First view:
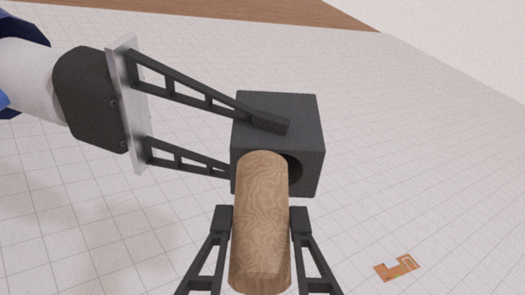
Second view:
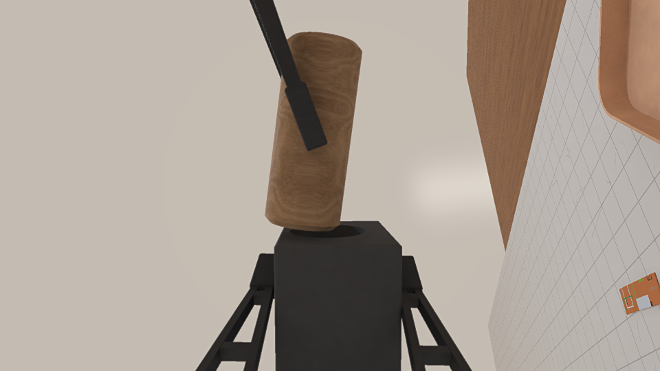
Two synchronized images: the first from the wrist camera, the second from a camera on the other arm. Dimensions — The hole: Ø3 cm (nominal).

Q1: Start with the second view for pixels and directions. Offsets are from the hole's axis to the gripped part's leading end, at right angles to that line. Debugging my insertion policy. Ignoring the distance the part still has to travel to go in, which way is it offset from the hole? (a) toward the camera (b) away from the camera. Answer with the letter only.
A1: a

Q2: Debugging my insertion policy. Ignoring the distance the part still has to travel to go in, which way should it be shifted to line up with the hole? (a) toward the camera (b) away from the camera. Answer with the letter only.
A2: b

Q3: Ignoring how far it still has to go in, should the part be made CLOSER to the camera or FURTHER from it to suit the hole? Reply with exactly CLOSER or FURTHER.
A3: FURTHER

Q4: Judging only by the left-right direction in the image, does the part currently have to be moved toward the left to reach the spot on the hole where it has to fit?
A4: No

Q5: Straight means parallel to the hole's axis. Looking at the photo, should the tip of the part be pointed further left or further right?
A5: It should be pointed further right.

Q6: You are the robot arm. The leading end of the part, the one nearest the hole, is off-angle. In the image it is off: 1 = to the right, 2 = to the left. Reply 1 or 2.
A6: 2

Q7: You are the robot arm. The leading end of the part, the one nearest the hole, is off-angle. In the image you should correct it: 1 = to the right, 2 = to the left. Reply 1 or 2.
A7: 1
